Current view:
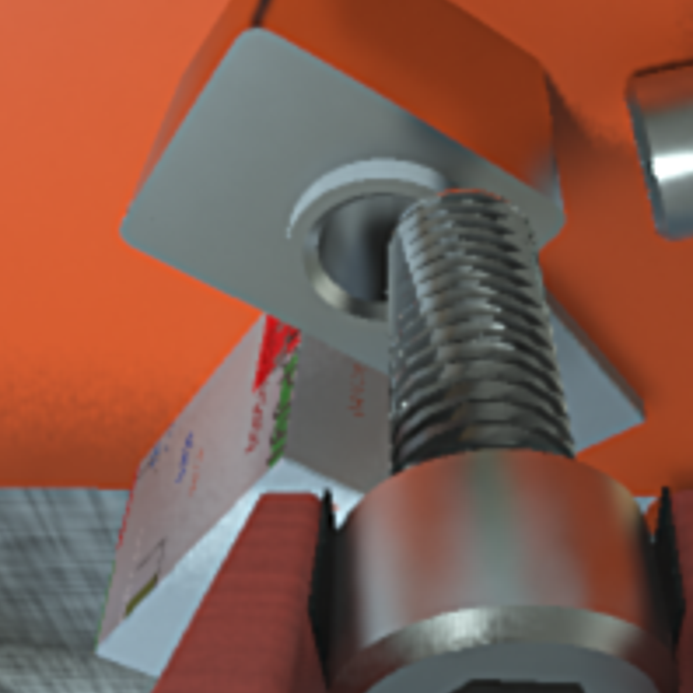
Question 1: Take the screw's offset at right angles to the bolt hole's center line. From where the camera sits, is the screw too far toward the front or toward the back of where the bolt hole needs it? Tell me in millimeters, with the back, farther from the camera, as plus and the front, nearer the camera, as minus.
-12 mm
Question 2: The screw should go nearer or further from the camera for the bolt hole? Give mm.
Further, 12 mm.
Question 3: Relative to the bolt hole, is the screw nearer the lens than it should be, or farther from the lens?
Nearer
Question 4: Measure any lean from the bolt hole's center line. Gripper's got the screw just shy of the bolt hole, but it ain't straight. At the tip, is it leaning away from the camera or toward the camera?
Away
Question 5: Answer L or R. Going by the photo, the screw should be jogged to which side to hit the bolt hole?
L
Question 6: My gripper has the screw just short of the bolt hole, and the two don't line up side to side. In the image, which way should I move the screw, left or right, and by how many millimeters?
Left, 11 mm
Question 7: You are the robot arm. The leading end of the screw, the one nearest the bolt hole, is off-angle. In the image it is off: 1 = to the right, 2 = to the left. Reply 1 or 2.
2
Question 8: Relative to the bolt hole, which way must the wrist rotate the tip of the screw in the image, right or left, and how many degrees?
Right, 3 degrees
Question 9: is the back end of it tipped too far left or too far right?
right
